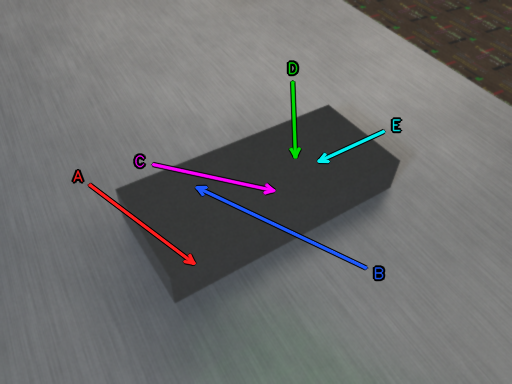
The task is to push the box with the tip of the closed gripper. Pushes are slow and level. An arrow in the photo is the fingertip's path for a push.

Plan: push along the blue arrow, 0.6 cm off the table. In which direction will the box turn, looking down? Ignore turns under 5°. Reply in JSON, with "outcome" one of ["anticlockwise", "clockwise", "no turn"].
{"outcome": "clockwise"}
